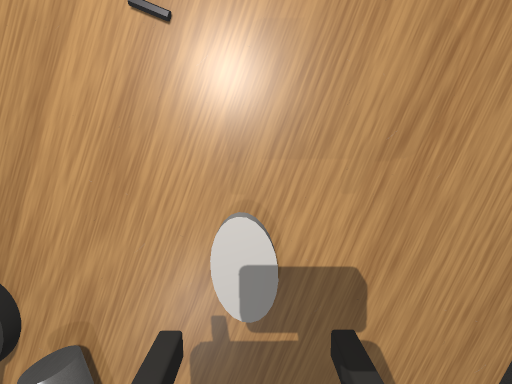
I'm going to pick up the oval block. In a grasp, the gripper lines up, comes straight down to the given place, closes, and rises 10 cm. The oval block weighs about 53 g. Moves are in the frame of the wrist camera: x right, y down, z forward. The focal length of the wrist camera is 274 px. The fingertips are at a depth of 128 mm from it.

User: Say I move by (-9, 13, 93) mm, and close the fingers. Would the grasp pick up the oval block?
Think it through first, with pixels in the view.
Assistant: Open fingertips: (202, 296) and (287, 295)
Their height above the table: 10 mm
Way in: clear.
The fingers overlap it by 7 mm from their tips.
Width at the pads: 46 mm
Once gripped, the pads press on it about 15° from head-on.
Weight: about 53 g
Center of mass: (244, 266), 24 mm horizontally from the middle of where it's gripped
The pads can hold that.
Answer: Yes

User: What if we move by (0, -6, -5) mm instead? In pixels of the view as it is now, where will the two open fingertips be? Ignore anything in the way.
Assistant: (180, 336) and (333, 335)
